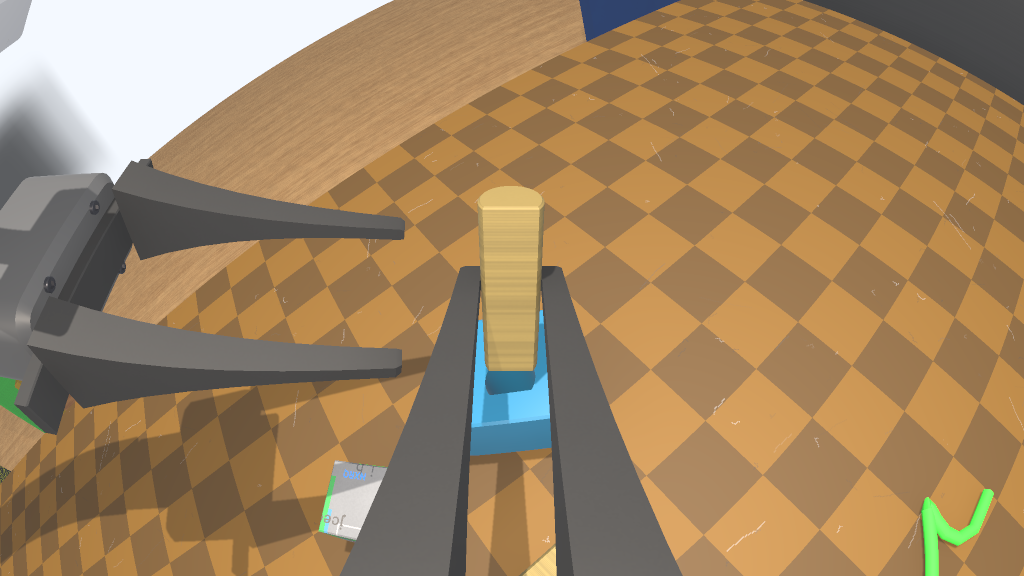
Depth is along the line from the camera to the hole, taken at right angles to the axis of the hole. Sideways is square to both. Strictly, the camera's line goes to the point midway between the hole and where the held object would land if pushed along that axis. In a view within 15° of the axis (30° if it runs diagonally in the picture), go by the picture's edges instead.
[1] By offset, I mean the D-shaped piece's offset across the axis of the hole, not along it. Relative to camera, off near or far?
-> Far
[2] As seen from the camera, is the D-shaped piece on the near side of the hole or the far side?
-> far
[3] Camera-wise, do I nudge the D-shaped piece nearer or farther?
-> nearer
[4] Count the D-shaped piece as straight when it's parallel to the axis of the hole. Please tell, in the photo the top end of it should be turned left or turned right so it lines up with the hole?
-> left
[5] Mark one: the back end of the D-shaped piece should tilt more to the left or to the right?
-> left
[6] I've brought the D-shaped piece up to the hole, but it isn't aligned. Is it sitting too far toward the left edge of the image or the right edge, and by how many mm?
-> The right edge, 3.2 mm
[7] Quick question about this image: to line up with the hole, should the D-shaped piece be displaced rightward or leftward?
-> It should be displaced leftward.
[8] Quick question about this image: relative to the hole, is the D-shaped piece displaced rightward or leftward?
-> It's displaced rightward.
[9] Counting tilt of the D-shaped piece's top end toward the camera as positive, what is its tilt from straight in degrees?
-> -9°
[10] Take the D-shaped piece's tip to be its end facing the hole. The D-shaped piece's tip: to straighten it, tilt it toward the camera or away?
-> Away, by 9°.
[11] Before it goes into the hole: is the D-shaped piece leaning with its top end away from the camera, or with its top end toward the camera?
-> away
